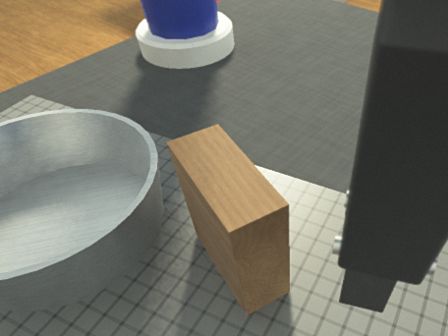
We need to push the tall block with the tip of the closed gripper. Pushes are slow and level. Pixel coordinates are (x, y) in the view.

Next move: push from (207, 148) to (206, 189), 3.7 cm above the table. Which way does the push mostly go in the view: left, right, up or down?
down

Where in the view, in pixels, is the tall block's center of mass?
(232, 222)

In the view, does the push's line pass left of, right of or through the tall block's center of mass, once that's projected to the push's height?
Left of it

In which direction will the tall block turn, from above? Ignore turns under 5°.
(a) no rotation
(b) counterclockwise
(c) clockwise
b
